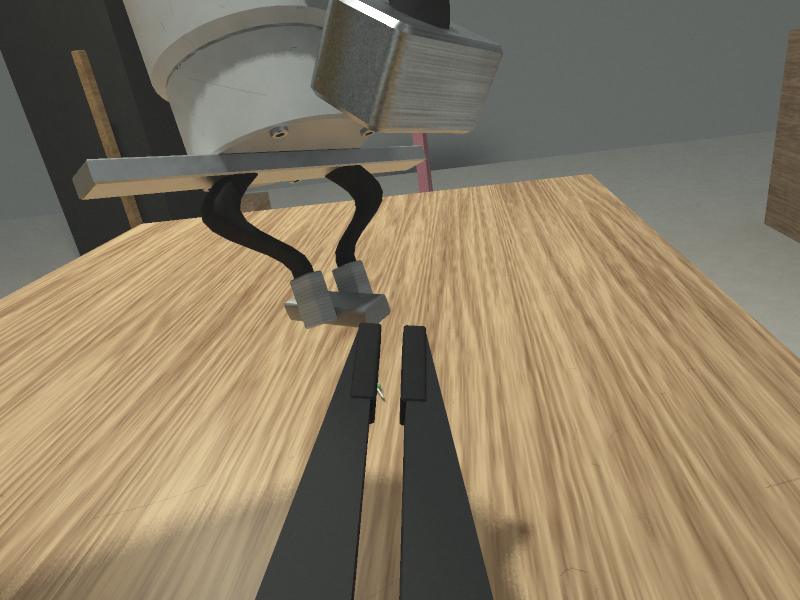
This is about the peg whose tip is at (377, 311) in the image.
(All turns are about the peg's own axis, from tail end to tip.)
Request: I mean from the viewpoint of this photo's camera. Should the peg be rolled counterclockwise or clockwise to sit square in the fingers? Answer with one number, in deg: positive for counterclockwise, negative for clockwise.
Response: -17
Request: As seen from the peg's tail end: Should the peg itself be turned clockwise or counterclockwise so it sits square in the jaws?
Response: counterclockwise
